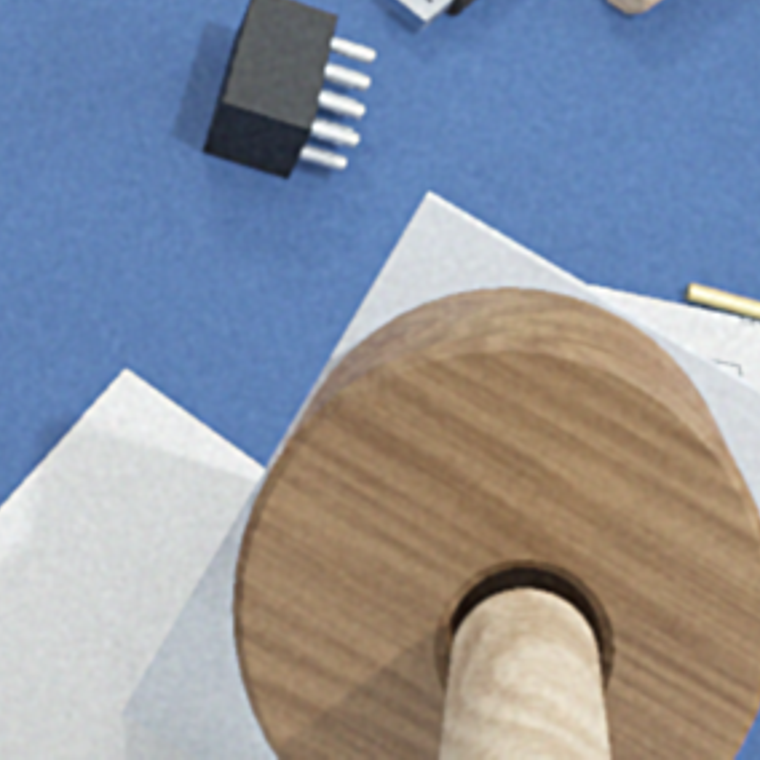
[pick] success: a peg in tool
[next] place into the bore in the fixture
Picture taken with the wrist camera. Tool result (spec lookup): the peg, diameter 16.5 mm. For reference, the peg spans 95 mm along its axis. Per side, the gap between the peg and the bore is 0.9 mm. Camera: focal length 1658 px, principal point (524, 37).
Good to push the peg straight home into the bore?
Yes. It's lined up and straight, so push it straight in.
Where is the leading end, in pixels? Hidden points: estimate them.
(524, 657)
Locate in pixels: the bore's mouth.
(524, 649)
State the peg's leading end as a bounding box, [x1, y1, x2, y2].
[468, 601, 580, 713]
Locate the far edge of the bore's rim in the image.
(524, 729)
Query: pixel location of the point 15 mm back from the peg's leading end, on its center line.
(524, 711)
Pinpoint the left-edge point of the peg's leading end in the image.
(468, 657)
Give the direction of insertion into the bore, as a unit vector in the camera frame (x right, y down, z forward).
[0.00, 0.00, 1.00]
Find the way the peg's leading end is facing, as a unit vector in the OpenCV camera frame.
[0.00, 0.00, 1.00]
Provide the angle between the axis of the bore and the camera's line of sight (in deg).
20
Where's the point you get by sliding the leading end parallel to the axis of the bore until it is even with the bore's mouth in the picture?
(524, 649)
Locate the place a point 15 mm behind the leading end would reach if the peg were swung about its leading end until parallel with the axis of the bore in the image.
(524, 711)
